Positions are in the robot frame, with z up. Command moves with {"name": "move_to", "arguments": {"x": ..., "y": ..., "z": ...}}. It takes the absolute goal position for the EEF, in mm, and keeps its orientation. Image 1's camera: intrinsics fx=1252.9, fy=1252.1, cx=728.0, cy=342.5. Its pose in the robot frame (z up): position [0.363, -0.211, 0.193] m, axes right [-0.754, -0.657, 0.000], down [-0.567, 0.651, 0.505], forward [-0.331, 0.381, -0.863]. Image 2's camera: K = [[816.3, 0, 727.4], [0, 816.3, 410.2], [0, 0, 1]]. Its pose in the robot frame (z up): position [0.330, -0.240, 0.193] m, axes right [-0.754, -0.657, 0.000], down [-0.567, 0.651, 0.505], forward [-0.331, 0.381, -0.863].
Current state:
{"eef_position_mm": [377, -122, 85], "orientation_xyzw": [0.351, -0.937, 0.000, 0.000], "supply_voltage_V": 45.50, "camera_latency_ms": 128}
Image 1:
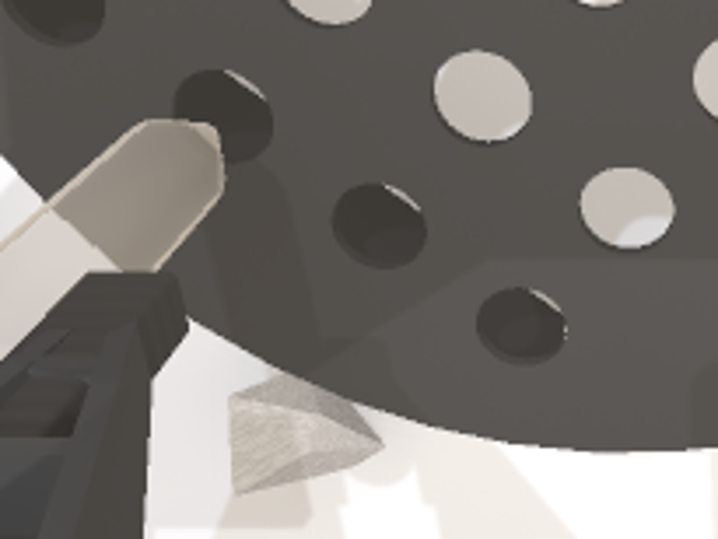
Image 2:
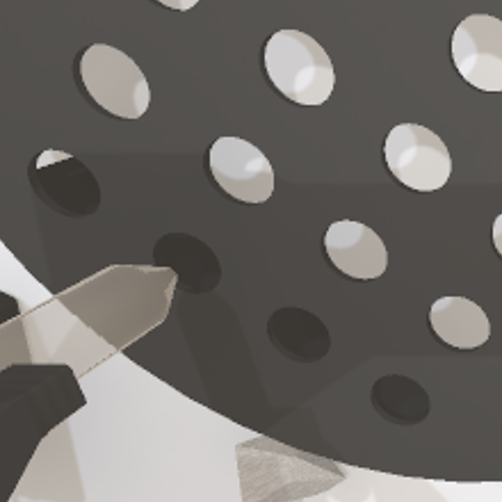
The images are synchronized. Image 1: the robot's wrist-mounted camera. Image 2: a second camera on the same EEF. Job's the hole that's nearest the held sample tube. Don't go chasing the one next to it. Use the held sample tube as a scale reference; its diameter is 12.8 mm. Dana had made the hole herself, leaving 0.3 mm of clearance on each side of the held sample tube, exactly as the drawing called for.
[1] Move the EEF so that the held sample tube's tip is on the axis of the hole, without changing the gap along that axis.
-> {"name": "move_to", "arguments": {"x": 377, "y": -122, "z": 85}}

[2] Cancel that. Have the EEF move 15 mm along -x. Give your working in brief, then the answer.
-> Now at [377, -122, 85]
Move by [-15, 0, 0]
x: 377 - 15 = 362
y: -122 + 0 = -122
z: 85 + 0 = 85
Answer: {"name": "move_to", "arguments": {"x": 362, "y": -122, "z": 85}}

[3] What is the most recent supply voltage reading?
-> 45.50 V
